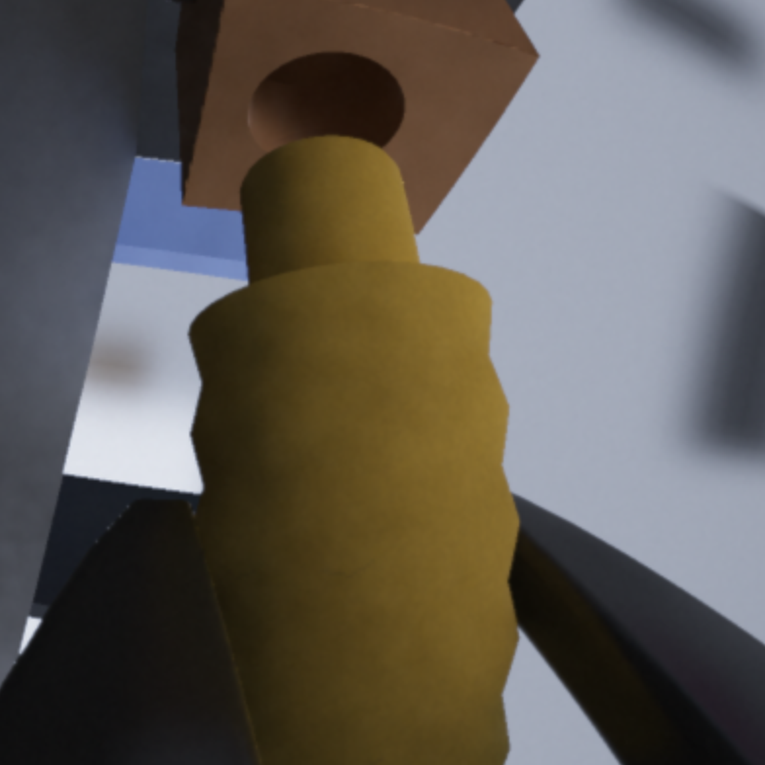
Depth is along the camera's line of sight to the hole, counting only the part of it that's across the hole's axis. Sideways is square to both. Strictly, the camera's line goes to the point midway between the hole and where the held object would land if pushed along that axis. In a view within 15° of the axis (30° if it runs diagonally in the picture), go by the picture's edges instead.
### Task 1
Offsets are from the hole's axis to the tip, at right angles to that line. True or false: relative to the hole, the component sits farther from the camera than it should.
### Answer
False

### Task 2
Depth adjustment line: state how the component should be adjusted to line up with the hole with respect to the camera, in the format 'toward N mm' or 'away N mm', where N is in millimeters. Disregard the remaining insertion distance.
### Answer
away 2.1 mm

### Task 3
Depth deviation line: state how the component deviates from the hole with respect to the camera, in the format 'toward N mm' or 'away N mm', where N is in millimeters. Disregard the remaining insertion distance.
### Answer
toward 2.1 mm

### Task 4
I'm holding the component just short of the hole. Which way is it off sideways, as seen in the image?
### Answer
Left.

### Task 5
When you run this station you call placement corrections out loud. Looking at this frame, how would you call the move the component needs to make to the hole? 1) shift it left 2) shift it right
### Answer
2

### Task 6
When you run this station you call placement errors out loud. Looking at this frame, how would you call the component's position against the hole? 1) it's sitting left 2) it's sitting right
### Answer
1

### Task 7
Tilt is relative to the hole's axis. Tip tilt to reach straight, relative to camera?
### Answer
7° away from the camera.
